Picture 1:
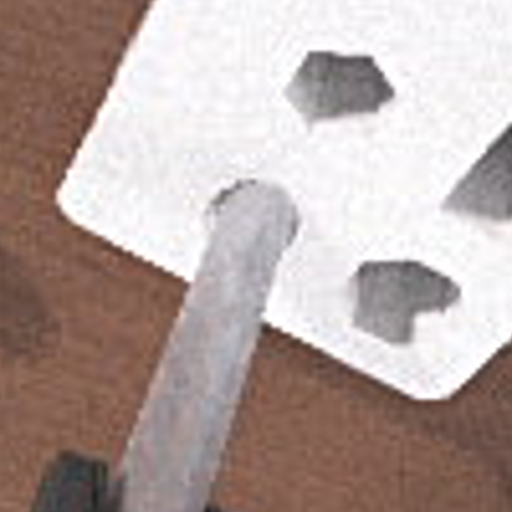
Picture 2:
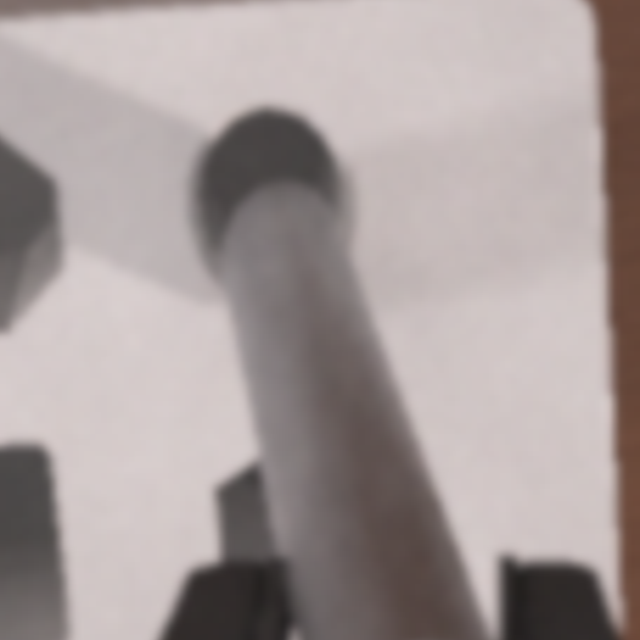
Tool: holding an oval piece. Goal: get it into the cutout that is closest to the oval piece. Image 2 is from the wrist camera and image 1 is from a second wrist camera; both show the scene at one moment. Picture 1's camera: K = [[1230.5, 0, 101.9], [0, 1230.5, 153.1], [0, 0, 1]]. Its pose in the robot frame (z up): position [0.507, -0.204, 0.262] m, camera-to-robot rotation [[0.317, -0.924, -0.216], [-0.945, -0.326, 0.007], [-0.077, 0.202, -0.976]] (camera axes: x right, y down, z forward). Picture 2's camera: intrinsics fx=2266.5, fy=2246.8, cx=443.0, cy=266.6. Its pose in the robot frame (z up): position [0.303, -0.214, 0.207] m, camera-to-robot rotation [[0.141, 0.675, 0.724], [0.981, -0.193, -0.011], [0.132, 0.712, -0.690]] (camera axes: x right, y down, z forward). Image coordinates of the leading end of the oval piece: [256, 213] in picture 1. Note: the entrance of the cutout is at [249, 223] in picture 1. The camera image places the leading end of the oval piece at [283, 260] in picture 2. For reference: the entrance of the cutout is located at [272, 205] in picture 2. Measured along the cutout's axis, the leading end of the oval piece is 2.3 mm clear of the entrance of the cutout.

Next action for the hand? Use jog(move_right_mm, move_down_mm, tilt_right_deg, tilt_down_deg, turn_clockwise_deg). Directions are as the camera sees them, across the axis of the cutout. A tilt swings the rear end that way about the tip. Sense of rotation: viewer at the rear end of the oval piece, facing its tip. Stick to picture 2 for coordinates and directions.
jog(-0.8, -5.0, -2, -4, -3)

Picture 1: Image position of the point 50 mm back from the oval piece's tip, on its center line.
[185, 418]

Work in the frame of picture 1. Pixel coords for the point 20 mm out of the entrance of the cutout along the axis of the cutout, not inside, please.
[224, 302]

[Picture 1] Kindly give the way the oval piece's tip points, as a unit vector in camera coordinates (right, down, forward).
[0.30, -0.54, 0.79]

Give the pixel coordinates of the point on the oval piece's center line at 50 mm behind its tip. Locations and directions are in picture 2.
[344, 476]

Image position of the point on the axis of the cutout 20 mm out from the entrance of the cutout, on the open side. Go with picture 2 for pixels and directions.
[283, 259]

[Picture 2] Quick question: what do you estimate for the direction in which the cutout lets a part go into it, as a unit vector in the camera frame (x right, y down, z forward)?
[-0.12, -0.27, 0.96]

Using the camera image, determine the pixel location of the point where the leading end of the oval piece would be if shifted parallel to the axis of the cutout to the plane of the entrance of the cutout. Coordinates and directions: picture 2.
[282, 254]

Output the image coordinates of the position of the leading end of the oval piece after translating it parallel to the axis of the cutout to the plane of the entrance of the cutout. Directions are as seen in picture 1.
[259, 205]
